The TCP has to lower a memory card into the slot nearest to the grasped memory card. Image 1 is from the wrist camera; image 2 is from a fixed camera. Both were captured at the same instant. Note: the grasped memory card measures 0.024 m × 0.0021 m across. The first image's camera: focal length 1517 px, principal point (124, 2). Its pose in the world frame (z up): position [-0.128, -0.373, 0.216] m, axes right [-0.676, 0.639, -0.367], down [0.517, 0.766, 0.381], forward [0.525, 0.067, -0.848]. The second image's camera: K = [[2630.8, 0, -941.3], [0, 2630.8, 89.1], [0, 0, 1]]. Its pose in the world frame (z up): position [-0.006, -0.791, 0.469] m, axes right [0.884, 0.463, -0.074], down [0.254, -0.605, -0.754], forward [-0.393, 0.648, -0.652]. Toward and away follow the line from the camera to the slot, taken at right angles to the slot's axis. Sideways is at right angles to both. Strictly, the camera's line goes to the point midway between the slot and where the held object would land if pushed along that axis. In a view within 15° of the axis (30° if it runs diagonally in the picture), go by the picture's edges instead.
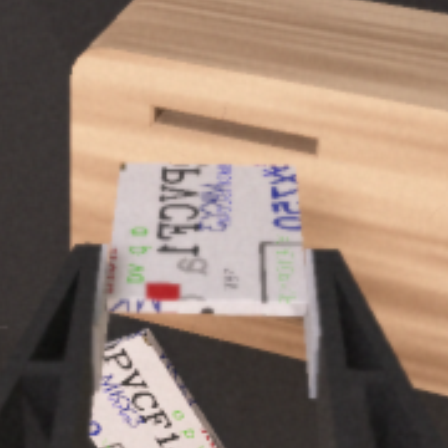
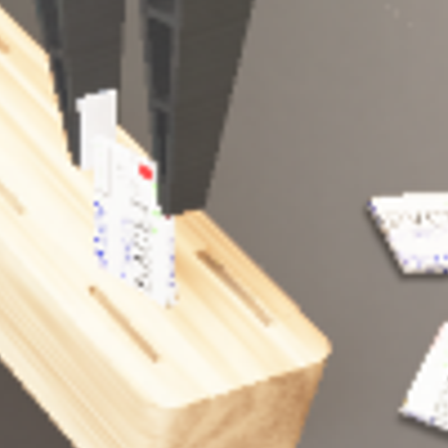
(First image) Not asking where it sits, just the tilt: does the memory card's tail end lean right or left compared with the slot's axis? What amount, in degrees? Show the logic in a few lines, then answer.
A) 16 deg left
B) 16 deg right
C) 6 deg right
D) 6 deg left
Leading end at (207, 170)
30 mm back along its center line: (205, 297)
If it were straight, that would be at (128, 287)
The difference has a component of 69.8 px right
At about 8.37 px/mm, that's 69.8 / 8.37 = 8.3 mm
Its tail end leans asin(8.3 / 30) = 16° that way, so its leading end points left
So: B

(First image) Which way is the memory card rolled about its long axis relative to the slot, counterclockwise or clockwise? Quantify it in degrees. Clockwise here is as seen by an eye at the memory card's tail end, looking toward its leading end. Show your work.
Across its leading end, its midline runs from (120, 168) to (295, 171)
Matched to the slot, that would run from (120, 166) to (294, 173)
So it's rolled about 1° counterclockwise
So: 1 deg counterclockwise

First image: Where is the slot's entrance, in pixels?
(232, 132)

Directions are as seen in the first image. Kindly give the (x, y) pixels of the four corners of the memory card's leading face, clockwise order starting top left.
(120, 161), (295, 165), (294, 178), (120, 175)

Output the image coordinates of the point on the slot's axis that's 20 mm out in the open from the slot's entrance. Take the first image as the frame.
(186, 200)

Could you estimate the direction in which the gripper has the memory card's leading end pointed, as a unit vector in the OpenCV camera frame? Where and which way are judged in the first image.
[0.06, -0.41, 0.91]

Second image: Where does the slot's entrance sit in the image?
(124, 321)

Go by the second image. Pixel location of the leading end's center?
(134, 285)

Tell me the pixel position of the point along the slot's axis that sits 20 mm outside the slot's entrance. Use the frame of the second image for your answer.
(142, 257)

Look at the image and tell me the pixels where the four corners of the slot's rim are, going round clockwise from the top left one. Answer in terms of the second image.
(86, 287), (96, 283), (164, 357), (153, 361)

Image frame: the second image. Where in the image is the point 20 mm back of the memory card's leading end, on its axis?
(133, 204)

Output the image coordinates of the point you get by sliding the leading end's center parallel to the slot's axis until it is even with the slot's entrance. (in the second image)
(125, 321)

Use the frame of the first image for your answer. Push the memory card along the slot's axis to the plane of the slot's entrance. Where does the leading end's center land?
(232, 132)

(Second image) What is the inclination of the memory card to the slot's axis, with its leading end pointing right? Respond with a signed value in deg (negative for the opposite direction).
13
